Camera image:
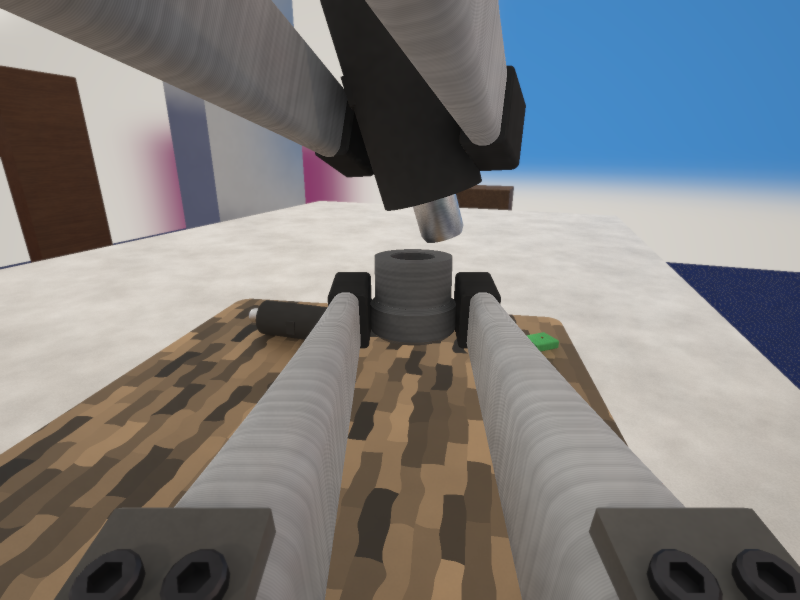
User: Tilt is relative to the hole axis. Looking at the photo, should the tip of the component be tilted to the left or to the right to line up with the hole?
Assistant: To the left.

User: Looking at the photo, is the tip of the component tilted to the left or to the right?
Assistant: To the right.

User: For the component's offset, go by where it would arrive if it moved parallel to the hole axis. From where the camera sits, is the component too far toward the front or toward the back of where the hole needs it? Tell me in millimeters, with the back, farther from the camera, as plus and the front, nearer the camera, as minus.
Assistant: -4 mm

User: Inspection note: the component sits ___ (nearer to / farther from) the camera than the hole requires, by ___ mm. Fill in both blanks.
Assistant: Nearer to, 4 mm

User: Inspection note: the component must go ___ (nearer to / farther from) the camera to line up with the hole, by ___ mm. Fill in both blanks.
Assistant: Farther from, 4 mm

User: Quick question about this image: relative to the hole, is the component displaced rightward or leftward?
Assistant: It's displaced rightward.

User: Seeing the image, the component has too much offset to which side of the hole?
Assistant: The right

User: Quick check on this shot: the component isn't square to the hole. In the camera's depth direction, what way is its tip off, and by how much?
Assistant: Away from the camera, 4°
